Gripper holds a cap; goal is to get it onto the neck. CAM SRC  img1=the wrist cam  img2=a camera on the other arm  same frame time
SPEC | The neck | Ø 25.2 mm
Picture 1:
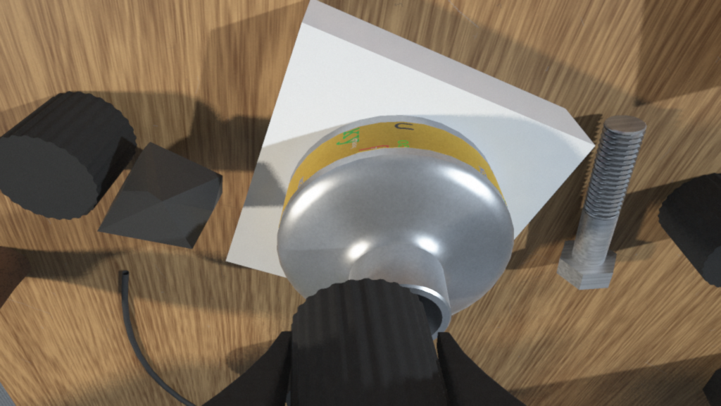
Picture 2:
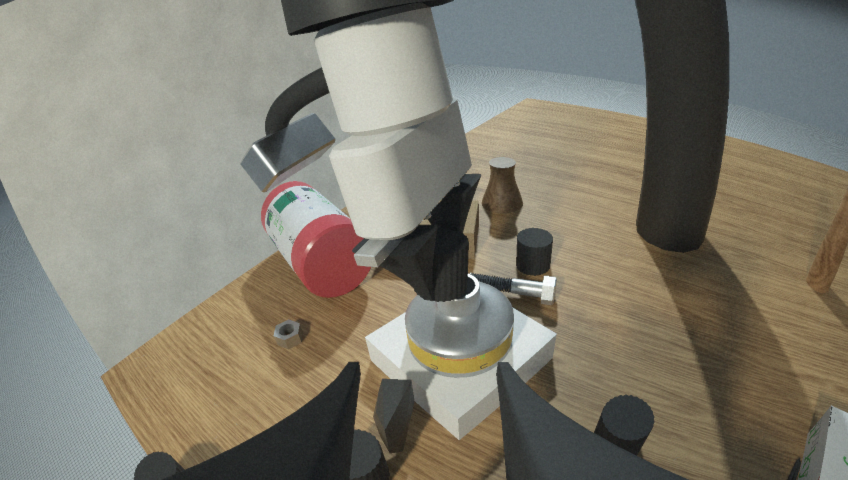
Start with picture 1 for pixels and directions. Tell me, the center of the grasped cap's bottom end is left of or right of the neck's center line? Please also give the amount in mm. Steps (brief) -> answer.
Leading end at (358, 323), neck at (399, 320)
Gap along the axis ≈ 5.3 mm
Pushed straight on, it lands at (359, 304)
Its miss has a component of 39.9 px left
Scale that way ≈ 4.21 px/mm
Offset = 39.9 / 4.21 = 9.5 mm
Answer: 9.5 mm left
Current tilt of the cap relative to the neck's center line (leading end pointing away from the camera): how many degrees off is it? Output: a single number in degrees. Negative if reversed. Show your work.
Leading end at (358, 323)
10 mm back along its center line: (364, 363)
If it were straight, that would be at (358, 363)
The difference has a component of 0.5 px away from the camera
At about 2.72 px/mm, that's 0.5 / 2.72 = 0.2 mm
Its rear end leans asin(0.2 / 10) = 1° that way, so its leading end points towards the camera
Answer: -1
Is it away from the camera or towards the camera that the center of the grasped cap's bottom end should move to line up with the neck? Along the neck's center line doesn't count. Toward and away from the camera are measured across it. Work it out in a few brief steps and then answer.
Picture 1: leading end at (358, 323), neck at (399, 320)
Picture 2: leading end at (440, 286), neck at (457, 285)
Let g be the gap along the axis, d the offset away from picture 1's camera, and s the offset to the right in picture 1
s ≈ -9.5 mm
In picture 1 it looks 0.1 mm out along the axis: 0.8 g + 0.6 d + 0.03 s = 0.1
In picture 2 it looks -9.6 mm across the axis (right is positive): 0.92 d + 0.38 s = -9.6
Solving: g = 5.4 mm, d = -6.5 mm
Answer: away
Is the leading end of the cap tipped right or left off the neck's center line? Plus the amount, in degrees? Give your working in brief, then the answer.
Leading end at (358, 323)
10 mm back along its center line: (364, 363)
If it were straight, that would be at (358, 363)
The difference has a component of 5.7 px right
At about 4.84 px/mm, that's 5.7 / 4.84 = 1.2 mm
Its rear end leans asin(1.2 / 10) = 7° that way, so its leading end points left
Answer: 7° left
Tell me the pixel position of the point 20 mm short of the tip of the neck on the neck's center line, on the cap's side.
(405, 401)
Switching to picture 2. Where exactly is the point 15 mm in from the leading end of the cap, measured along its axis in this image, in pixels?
(440, 262)
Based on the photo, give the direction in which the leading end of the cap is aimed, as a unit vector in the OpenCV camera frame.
[0.02, 0.89, 0.46]
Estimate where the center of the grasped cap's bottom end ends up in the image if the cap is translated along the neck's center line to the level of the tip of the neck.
(440, 293)
